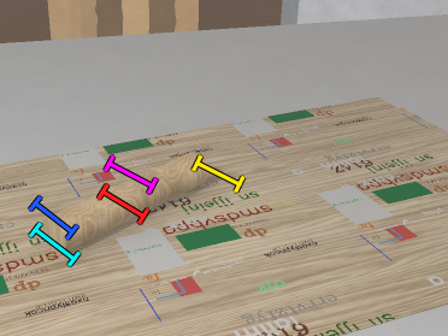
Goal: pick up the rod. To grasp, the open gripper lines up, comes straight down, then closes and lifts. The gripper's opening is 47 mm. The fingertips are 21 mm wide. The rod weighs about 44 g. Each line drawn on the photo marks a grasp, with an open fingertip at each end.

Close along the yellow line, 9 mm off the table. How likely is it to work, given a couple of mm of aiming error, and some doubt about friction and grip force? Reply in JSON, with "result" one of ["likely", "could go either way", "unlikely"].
{"result": "unlikely"}
